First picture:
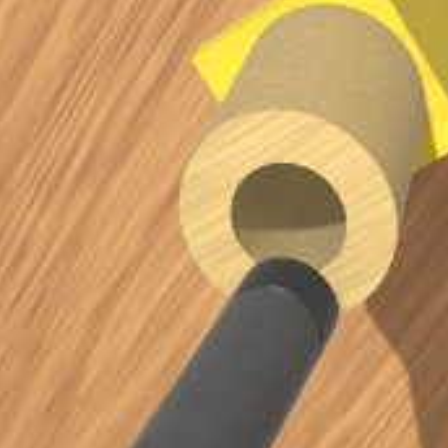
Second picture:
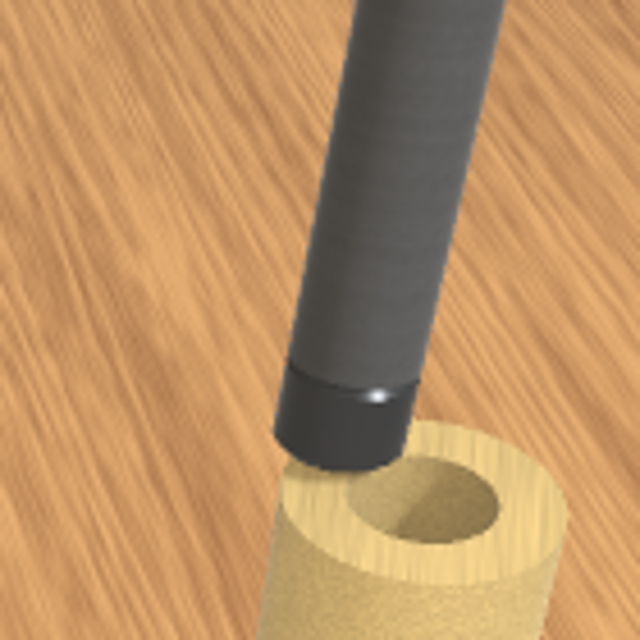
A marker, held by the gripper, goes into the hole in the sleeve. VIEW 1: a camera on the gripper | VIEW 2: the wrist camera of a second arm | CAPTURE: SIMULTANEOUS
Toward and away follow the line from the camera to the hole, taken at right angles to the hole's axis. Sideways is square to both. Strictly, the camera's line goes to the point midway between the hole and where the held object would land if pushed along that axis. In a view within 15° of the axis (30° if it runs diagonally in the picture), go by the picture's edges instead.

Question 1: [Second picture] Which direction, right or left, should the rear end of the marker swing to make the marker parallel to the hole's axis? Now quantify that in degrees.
2° left
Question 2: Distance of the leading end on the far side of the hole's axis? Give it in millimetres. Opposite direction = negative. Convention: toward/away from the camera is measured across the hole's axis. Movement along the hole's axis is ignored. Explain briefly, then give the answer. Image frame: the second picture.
The second picture: leading end at [336, 447], hole at [422, 498]
The first picture: leading end at [291, 301], hole at [288, 220]
Let g be the gap along the axis, d the offset away from the second picture's camera, and s the offset to the right in the second picture
s ≈ -7.9 mm
In the second picture it looks 3.3 mm out along the axis: 0.81 g + 0.59 d + 0.01 s = 3.3
In the first picture it looks 3.4 mm across the axis (right is positive): -0.61 d - 0.79 s = 3.4
Solving: g = 0.8 mm, d = 4.7 mm
Answer: 4.7
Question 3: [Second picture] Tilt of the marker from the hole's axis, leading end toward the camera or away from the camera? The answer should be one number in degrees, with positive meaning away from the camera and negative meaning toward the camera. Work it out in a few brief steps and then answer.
If it were straight, the marker would be seen about 55° from end-on
It's seen about 62° from end-on
Its rear end leans 62 - 55 = 7° away from the camera, so its leading end points toward the camera
Answer: -7
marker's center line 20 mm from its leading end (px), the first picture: [241, 384]
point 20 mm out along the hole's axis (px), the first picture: [261, 293]
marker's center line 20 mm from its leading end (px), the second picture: [379, 244]
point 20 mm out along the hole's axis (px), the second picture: [460, 306]
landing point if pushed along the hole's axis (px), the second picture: [335, 454]
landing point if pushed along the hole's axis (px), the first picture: [292, 298]
